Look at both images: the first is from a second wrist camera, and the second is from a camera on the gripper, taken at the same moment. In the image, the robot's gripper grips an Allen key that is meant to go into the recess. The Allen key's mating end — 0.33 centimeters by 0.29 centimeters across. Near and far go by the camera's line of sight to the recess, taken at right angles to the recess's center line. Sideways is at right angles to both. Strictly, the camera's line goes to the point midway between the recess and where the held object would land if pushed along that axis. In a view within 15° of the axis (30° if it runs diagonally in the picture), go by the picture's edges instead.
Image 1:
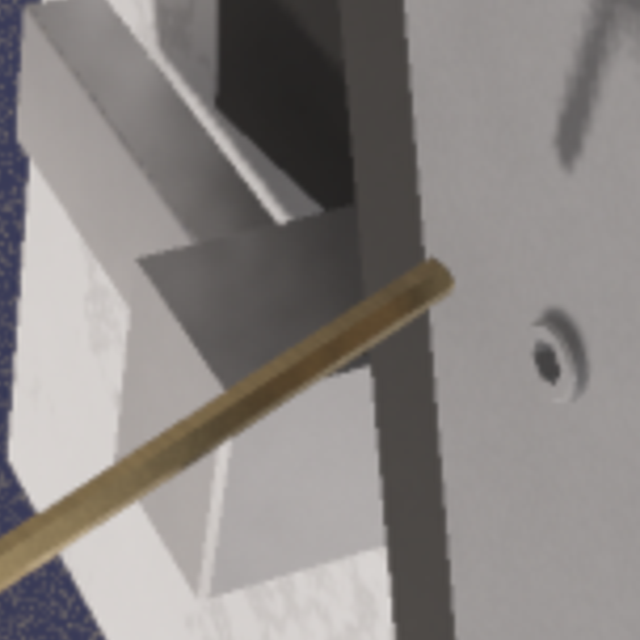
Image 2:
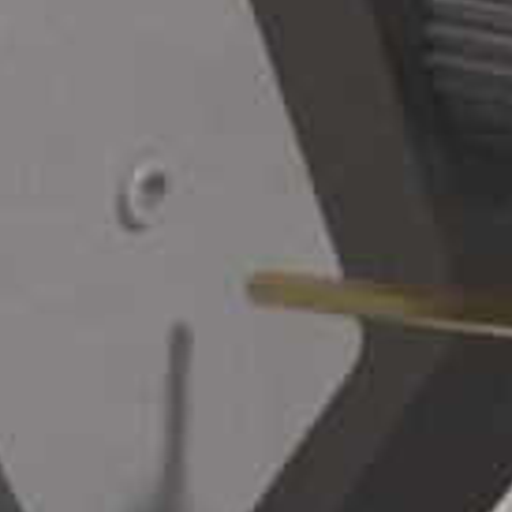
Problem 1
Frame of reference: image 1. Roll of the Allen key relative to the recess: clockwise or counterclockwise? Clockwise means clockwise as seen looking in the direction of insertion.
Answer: clockwise
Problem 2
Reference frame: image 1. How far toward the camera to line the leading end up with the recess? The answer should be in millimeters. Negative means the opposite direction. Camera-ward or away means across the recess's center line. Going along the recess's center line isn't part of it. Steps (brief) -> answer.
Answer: Image 1: leading end at [443, 274], recess at [546, 362]
Image 2: leading end at [256, 288], recess at [154, 191]
Let g be the gap along the axis, d the offset away from image 1's camera, and s the offset downward in image 1
s ≈ -8.8 mm
In image 1 it looks 5.6 mm out along the axis: 0.86 g + 0.5 d + 0.01 s = 5.6
In image 2 it looks 6.4 mm across the axis (down is positive): -0.98 d - 0.2 s = 6.4
Solving: g = 9.4 mm, d = -4.7 mm
Final answer: -4.7
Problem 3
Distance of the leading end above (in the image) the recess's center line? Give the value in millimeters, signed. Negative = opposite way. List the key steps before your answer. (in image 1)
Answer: Leading end at [443, 274], recess at [546, 362]
Gap along the axis ≈ 9.4 mm
Pushed straight in, it lands at [541, 248]
Its miss has a component of 111.1 px up in the image
Scale that way ≈ 12.6 px/mm
Offset = 111.1 / 12.6 = 8.8 mm
Final answer: +8.8
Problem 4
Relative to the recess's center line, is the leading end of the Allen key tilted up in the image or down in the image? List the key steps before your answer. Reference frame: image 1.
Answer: Leading end at [443, 274]
30 mm back along its center line: [144, 470]
If it were straight, that would be at [104, 362]
The difference has a component of 114.5 px down in the image
At about 13.55 px/mm, that's 114.5 / 13.55 = 8.5 mm
Its rear end leans asin(8.5 / 30) = 16° that way, so its leading end points up in the image
Final answer: up
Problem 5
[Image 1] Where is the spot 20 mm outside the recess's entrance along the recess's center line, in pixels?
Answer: [334, 421]
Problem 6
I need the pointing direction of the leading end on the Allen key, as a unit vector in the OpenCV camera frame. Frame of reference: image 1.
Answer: [0.83, -0.44, 0.33]
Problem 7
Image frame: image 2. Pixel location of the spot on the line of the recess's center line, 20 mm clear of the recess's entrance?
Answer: [325, 233]
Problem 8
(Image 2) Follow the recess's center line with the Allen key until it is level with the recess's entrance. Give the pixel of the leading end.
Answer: [180, 268]
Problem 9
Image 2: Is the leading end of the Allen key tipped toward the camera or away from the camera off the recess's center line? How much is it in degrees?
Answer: away, 16°
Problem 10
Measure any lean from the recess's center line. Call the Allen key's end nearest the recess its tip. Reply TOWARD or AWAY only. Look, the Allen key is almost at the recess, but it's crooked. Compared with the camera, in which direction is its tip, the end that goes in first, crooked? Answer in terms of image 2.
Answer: AWAY
